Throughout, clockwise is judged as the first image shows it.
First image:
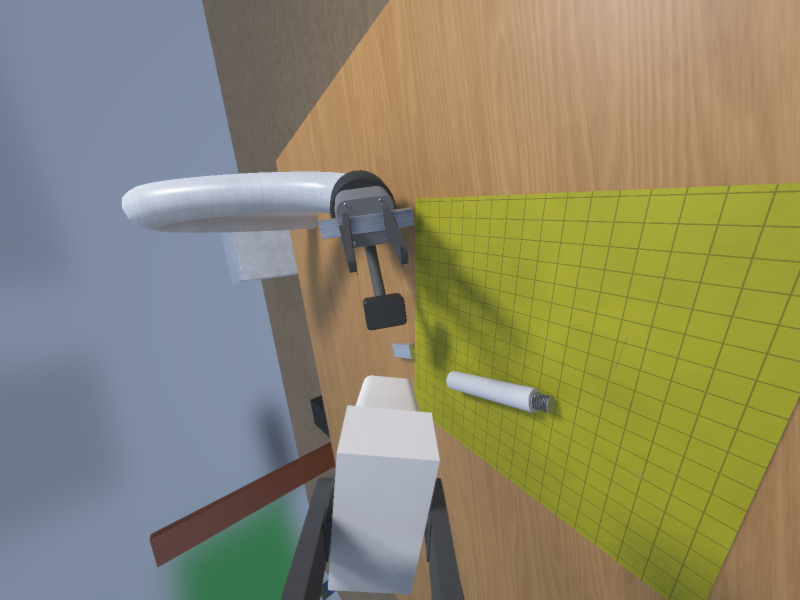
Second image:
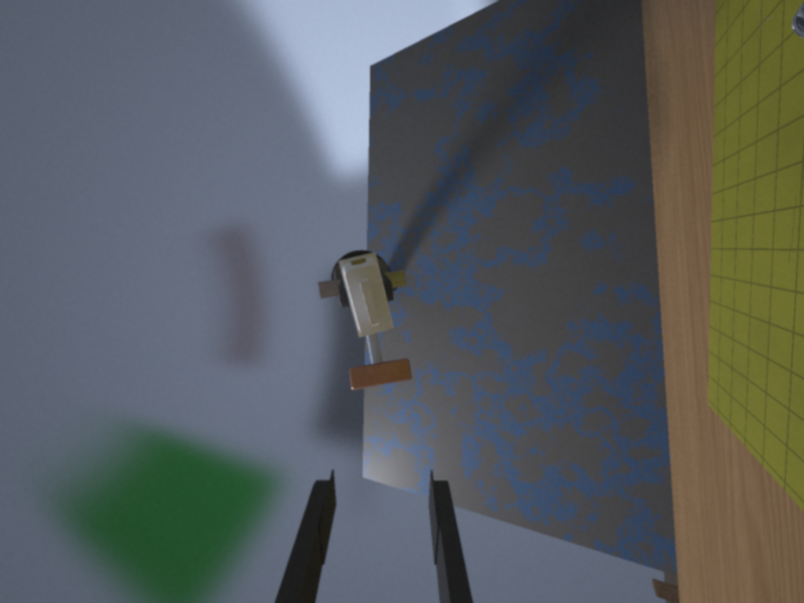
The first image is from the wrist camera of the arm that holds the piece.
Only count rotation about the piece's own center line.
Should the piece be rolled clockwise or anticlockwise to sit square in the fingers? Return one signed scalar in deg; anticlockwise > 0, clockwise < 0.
5.9
